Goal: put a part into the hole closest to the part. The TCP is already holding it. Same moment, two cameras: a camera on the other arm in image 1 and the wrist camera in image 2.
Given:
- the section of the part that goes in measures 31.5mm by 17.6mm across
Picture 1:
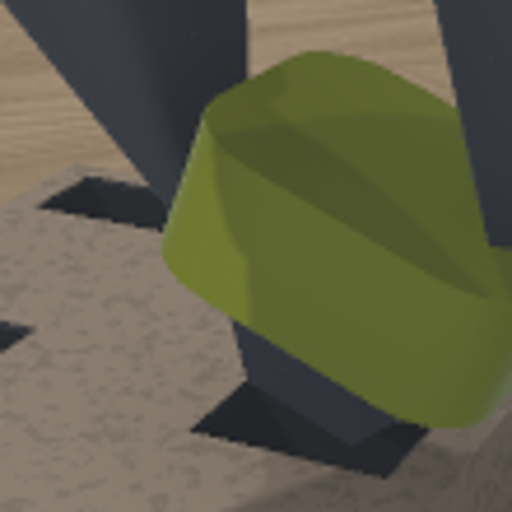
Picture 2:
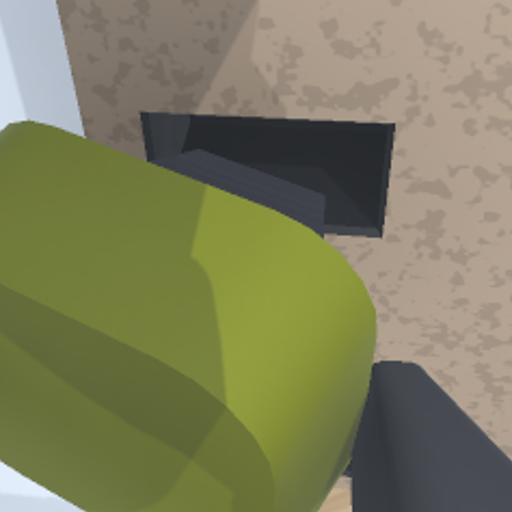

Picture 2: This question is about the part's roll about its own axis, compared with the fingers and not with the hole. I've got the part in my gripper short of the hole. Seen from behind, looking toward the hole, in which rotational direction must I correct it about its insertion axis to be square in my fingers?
Clockwise
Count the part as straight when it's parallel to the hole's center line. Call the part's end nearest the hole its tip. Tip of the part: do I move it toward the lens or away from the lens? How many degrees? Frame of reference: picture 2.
Away from the lens, 4°
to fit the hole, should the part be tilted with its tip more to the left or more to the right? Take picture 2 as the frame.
left
